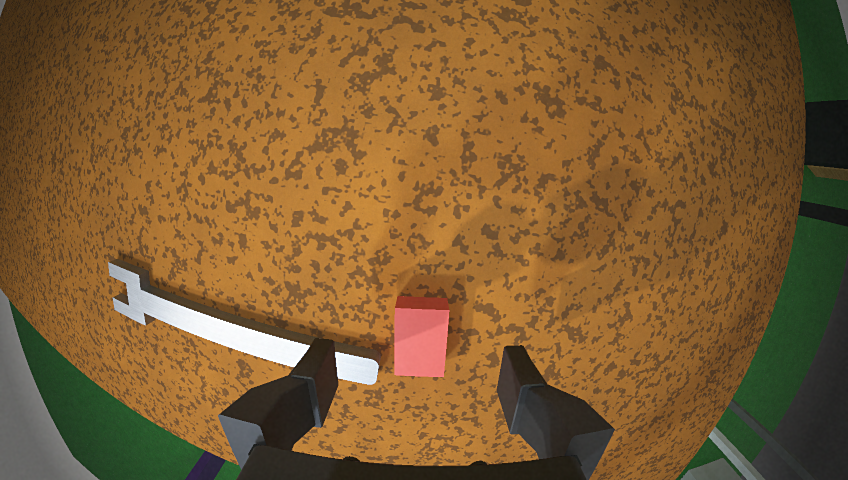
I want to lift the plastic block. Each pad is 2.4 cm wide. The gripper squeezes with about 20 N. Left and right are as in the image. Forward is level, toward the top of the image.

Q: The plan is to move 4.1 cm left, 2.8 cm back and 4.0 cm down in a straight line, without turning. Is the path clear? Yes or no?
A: No
